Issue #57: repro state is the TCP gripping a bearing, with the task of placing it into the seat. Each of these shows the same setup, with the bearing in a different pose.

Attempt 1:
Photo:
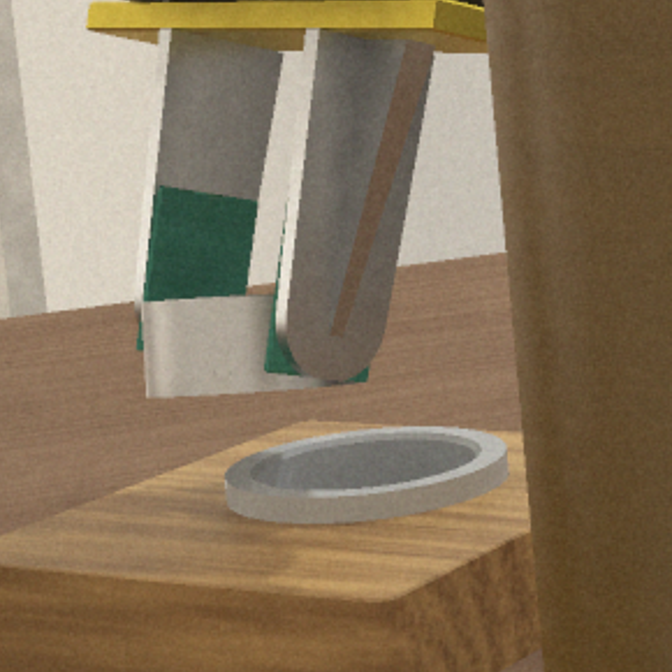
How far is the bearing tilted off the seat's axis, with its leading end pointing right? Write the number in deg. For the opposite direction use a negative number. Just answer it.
-2.3

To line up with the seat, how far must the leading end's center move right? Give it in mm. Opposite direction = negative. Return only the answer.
+19.0
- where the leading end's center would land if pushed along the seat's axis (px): (265, 468)
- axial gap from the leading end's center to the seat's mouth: 15.3 mm

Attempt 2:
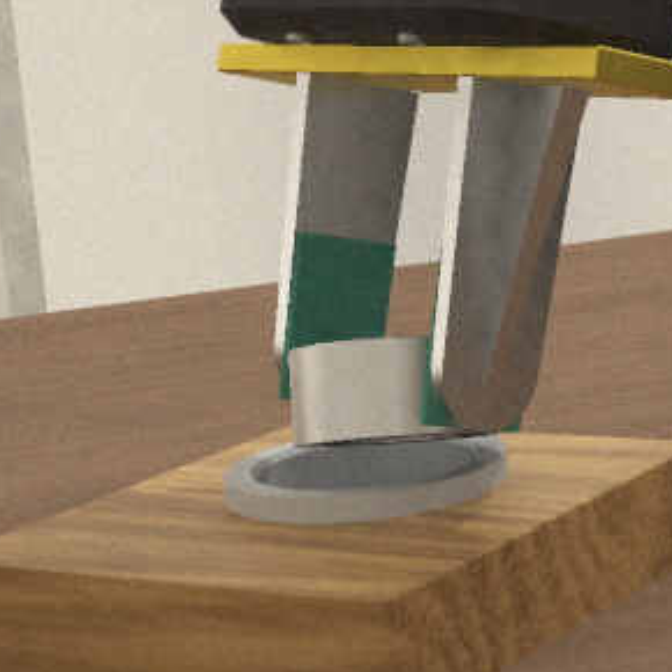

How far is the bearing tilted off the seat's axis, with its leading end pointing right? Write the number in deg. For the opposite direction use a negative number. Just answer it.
-2.1

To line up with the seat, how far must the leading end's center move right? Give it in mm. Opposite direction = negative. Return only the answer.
-7.5

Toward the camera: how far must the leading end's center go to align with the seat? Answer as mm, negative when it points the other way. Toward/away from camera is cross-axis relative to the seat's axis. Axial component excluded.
-9.9
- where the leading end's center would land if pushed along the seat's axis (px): (407, 468)
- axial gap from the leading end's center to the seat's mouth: 5.5 mm

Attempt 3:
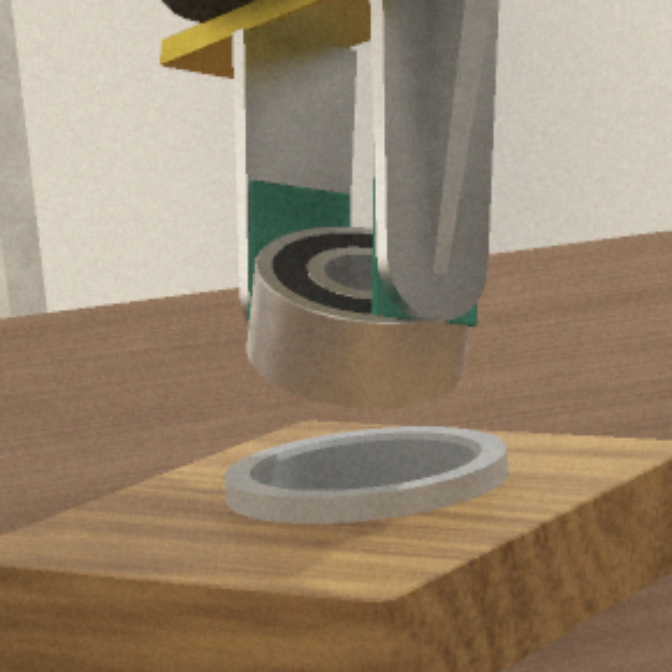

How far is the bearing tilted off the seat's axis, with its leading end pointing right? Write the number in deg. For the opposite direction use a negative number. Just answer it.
-11.0

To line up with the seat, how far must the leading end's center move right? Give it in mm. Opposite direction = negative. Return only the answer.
0.0

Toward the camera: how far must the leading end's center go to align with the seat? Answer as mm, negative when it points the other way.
0.0
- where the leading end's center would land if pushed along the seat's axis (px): (366, 460)
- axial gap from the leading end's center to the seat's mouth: 20.1 mm

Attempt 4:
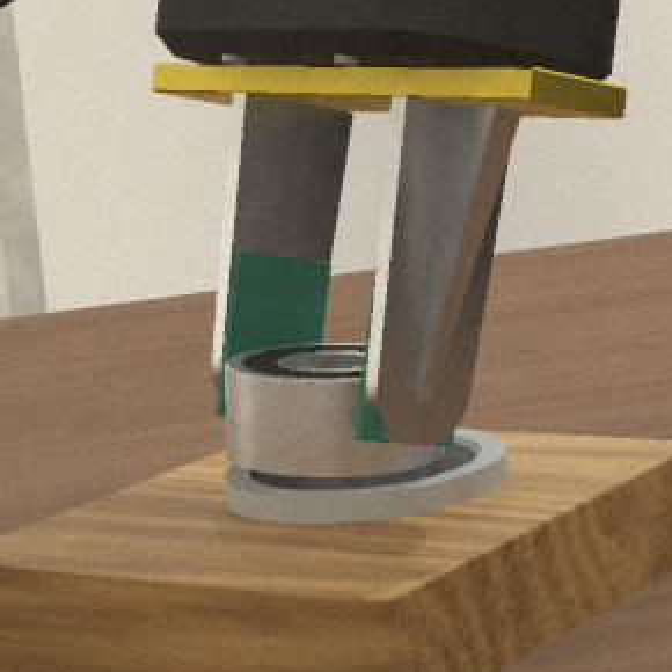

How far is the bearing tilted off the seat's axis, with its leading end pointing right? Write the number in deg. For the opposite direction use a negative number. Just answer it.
-5.5

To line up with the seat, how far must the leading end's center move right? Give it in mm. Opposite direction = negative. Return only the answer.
+5.6

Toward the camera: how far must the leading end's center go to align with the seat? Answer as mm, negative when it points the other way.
-0.3
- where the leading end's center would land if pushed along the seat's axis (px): (336, 463)
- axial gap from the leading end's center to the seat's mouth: 2.1 mm

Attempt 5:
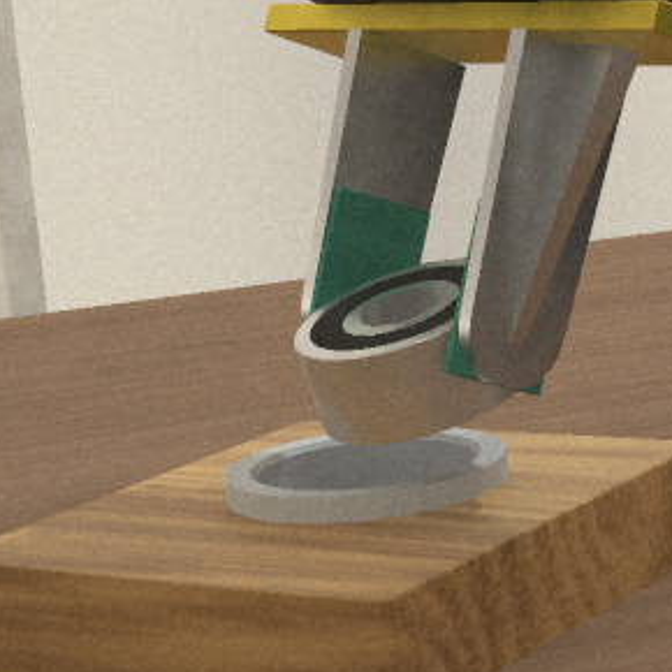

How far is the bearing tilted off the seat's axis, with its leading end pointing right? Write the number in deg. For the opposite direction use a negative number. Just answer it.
+12.7

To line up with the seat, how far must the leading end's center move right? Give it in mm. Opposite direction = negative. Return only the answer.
-13.0

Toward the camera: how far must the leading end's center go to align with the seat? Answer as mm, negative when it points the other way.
-10.8
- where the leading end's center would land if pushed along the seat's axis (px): (436, 466)
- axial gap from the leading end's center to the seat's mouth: 14.2 mm

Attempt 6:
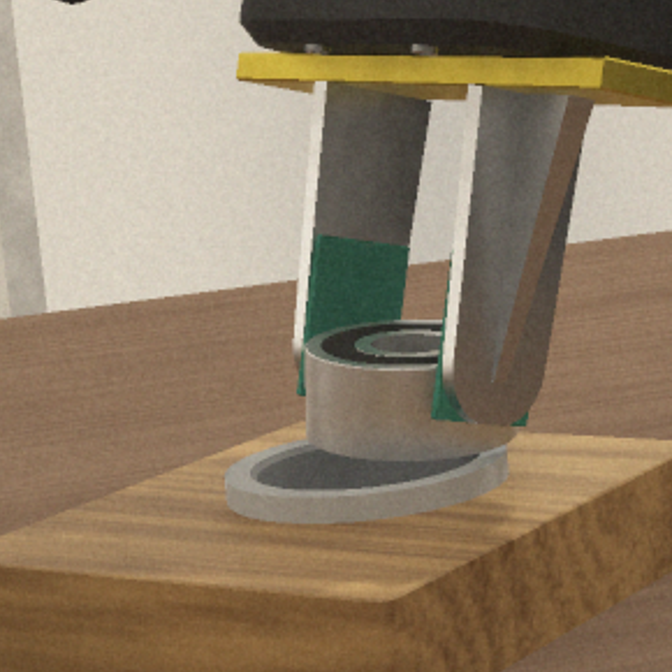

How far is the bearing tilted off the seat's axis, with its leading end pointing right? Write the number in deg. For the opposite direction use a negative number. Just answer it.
-4.4

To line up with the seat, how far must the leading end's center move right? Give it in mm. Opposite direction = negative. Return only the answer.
-9.3

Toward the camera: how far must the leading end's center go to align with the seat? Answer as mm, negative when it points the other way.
+11.2
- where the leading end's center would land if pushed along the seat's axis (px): (413, 441)
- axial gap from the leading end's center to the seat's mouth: 2.1 mm

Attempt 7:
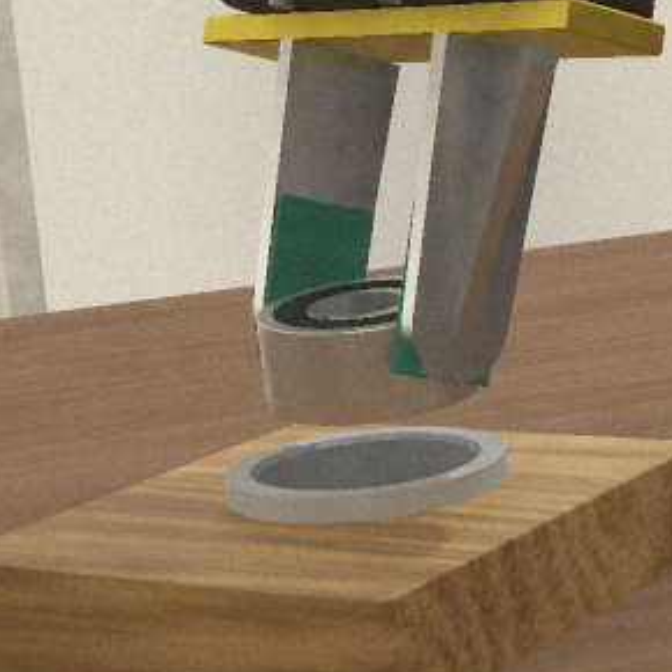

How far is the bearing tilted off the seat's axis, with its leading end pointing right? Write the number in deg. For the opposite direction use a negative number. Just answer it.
+1.5

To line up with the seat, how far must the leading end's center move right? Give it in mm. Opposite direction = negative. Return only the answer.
-3.1

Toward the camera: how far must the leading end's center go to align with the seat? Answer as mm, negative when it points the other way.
+2.5
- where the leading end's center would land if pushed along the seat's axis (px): (382, 455)
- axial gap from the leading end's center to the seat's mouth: 12.3 mm

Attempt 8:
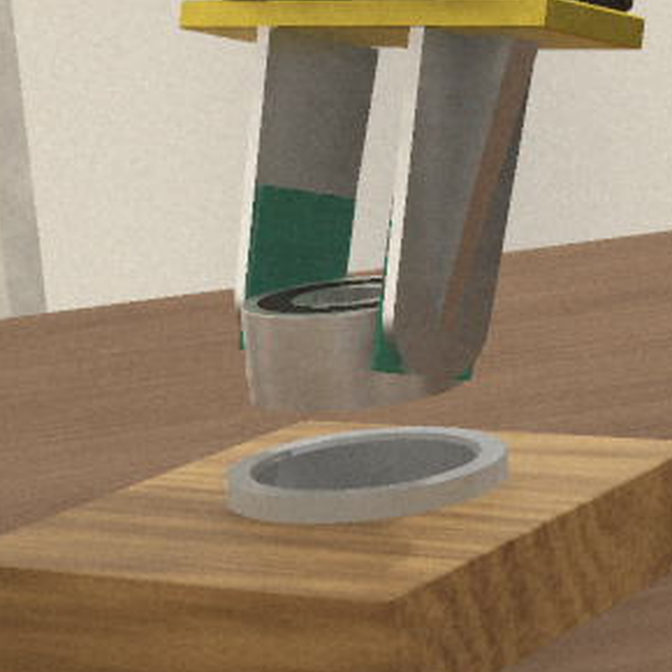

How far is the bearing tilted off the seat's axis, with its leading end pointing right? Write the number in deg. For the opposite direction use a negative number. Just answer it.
0.0

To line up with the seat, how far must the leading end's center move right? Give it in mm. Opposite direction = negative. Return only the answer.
0.0

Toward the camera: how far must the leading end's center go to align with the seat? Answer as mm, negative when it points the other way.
0.0
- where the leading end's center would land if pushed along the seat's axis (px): (366, 460)
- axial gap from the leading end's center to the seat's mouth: 14.3 mm
